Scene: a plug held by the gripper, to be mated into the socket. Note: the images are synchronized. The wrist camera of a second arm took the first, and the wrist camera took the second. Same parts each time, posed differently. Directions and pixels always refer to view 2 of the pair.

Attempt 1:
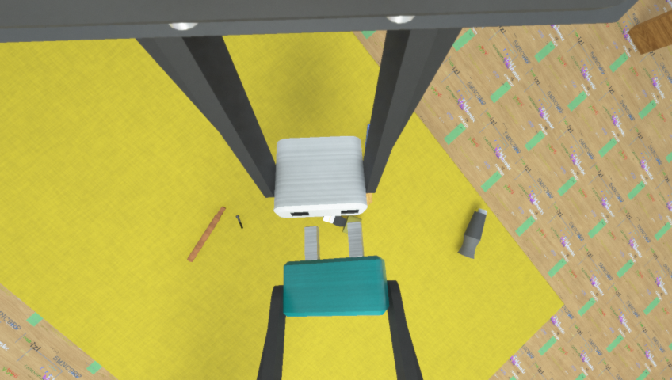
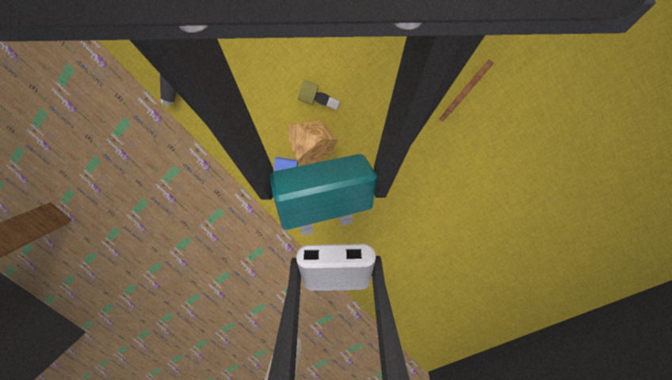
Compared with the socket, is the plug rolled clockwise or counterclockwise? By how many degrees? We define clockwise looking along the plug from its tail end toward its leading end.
16° counterclockwise
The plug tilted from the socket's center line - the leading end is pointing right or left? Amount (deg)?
0°
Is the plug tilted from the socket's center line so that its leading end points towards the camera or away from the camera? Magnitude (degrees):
5° towards
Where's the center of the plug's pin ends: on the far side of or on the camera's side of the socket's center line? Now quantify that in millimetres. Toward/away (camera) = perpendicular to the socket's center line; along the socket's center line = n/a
16 mm to the far side
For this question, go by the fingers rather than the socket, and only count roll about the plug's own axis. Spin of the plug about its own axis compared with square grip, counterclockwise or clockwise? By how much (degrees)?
16° counterclockwise
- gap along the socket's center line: 1 mm

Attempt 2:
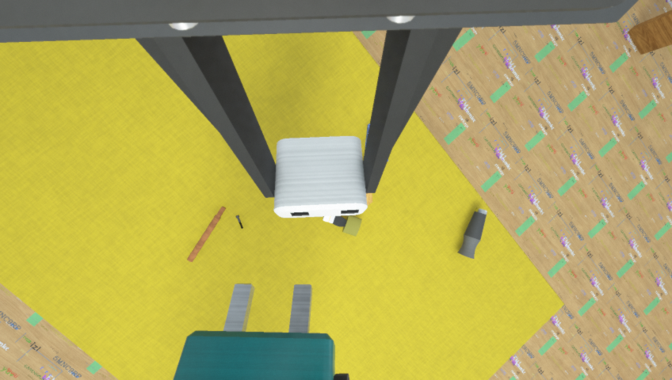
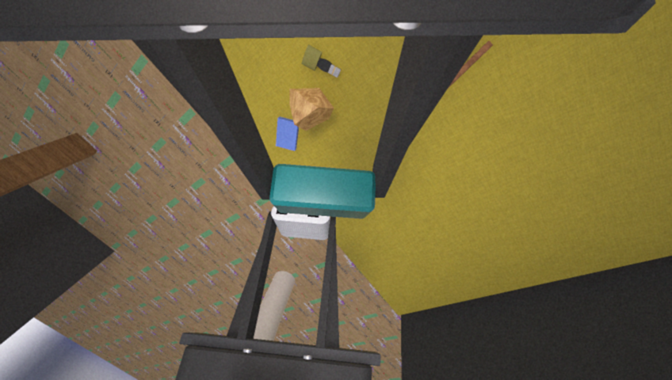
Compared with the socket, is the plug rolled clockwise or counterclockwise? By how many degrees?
2° counterclockwise
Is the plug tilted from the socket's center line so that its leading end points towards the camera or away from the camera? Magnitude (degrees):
15° away
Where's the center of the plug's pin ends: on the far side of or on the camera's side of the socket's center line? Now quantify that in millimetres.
13 mm to the camera's side
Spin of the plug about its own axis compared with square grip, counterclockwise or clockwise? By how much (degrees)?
5° clockwise
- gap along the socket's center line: 29 mm

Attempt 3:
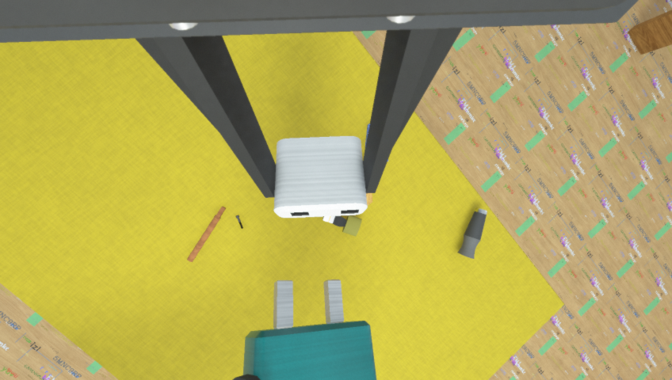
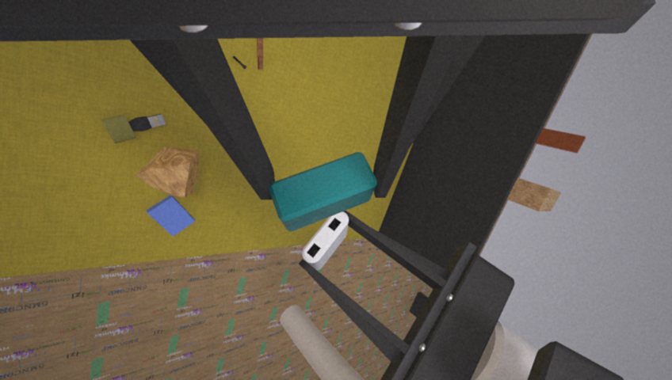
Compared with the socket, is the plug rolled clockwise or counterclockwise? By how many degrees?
30° clockwise
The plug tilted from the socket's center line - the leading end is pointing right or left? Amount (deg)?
1° left
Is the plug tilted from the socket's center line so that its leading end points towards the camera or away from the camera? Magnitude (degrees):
3° away
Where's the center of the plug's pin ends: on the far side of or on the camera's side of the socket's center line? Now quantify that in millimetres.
8 mm to the far side
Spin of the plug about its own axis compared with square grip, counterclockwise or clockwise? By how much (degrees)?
22° counterclockwise
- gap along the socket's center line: 28 mm

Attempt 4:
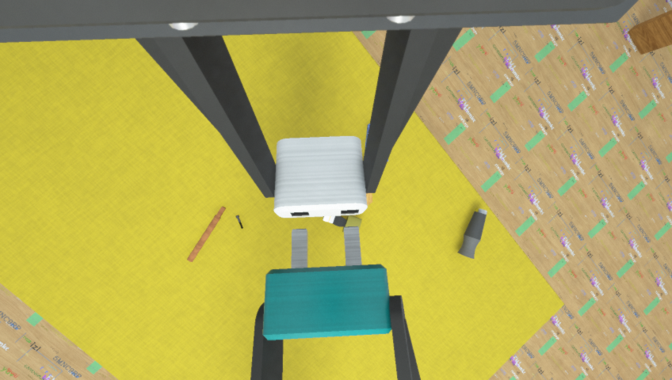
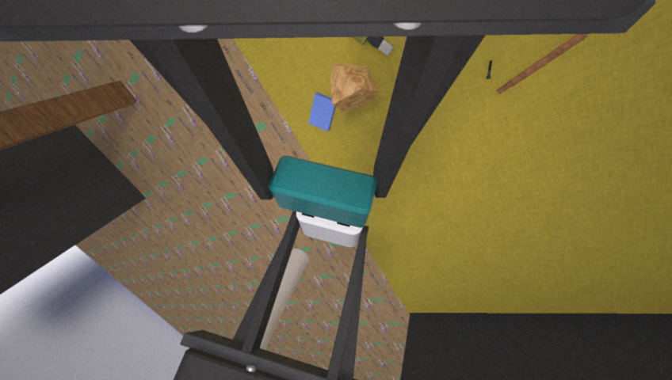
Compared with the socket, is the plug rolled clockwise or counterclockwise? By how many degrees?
0°
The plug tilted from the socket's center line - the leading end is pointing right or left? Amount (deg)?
0°
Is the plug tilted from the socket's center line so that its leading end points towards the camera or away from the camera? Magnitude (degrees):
0°
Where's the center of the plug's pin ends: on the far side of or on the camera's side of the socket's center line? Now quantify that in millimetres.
0 mm
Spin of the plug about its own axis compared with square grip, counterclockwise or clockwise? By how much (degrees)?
16° clockwise
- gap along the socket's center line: 7 mm

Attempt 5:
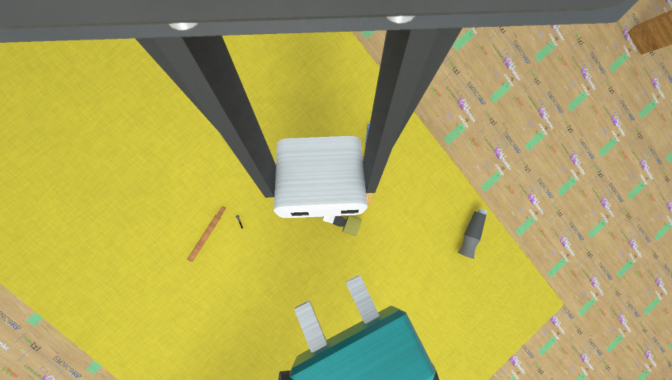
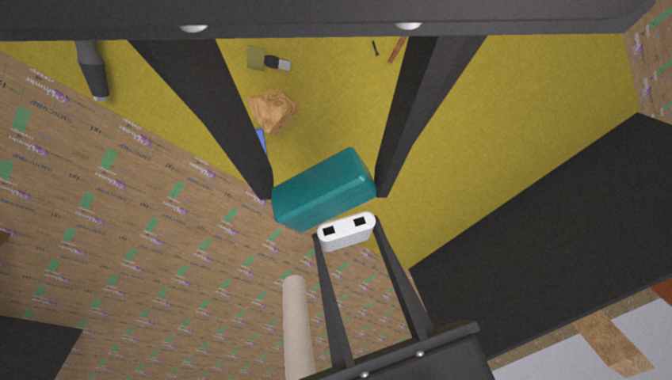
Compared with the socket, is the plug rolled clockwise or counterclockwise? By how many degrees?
1° counterclockwise
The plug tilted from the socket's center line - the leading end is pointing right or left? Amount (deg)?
23° right
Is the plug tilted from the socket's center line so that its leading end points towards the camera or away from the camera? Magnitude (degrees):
5° away
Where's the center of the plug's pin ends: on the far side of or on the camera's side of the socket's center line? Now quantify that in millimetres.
0 mm
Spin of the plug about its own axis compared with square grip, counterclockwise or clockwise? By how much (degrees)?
17° counterclockwise
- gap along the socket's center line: 32 mm
